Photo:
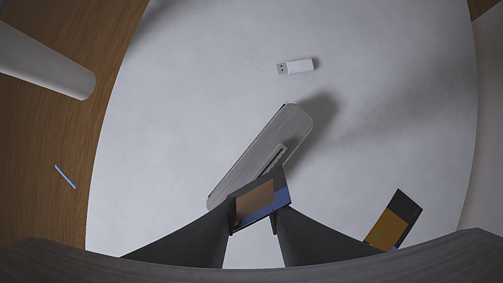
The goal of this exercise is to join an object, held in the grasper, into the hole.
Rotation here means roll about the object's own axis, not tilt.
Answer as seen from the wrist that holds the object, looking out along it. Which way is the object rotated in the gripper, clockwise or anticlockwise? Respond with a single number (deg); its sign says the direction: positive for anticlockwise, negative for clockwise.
31

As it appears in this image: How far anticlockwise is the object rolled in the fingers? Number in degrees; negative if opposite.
31

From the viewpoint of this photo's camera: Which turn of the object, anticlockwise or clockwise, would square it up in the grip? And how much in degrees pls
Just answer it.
31° clockwise

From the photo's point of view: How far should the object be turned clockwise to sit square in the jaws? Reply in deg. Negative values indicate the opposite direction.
31
